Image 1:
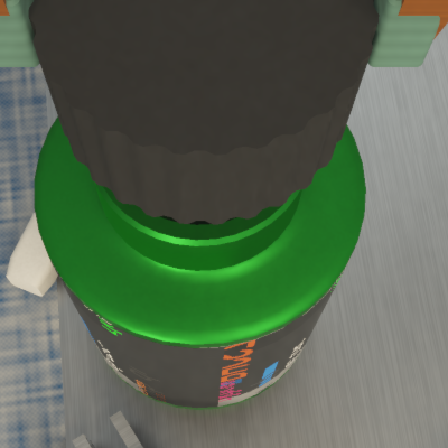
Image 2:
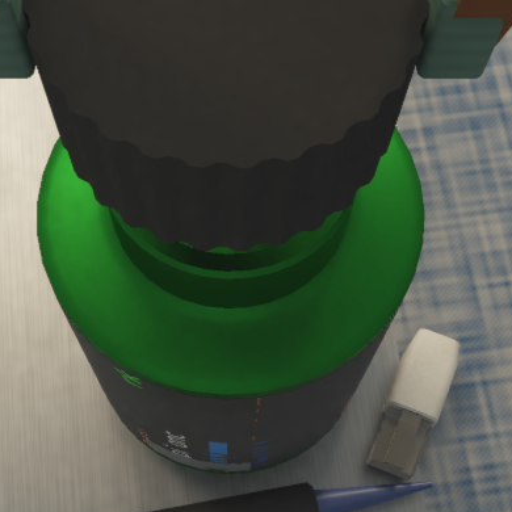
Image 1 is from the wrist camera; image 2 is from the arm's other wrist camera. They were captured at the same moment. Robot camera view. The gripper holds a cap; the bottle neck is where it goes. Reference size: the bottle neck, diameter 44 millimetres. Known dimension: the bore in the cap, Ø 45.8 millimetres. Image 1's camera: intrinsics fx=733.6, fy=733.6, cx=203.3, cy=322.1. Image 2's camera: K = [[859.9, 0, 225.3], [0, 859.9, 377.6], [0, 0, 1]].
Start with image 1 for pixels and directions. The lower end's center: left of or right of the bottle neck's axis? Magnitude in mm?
Right, 0.8 mm

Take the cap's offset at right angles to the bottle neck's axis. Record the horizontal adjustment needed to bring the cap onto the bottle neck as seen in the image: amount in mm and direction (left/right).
0.8 mm left

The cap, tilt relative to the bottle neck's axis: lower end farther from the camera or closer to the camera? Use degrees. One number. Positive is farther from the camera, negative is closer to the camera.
0

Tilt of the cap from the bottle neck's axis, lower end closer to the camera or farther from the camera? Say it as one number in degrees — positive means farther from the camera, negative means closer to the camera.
0

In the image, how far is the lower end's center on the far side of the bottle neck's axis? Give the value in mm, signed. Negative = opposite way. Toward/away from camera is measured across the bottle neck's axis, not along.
0.0
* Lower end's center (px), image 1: [203, 91]
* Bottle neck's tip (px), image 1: [199, 139]
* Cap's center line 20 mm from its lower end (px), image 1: [203, 11]
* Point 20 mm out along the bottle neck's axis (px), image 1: [199, 77]
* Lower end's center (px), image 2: [225, 96]
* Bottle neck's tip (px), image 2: [230, 155]
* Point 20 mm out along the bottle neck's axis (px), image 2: [231, 81]
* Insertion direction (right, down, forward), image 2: [0.00, 0.29, 0.96]
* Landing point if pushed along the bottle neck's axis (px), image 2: [226, 154]
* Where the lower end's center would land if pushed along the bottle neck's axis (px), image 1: [203, 140]
